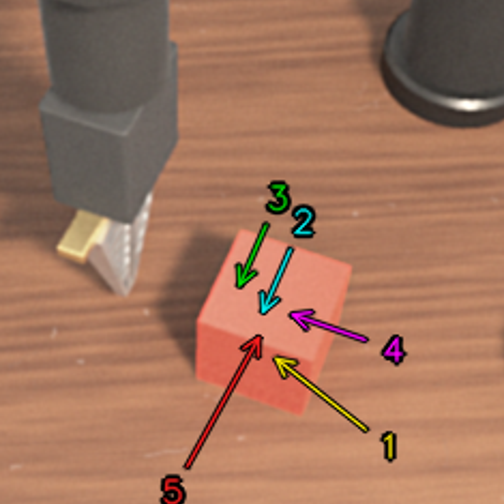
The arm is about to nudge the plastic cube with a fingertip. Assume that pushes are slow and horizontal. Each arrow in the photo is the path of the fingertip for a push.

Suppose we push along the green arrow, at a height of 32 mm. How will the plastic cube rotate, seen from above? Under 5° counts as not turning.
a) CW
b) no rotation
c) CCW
c
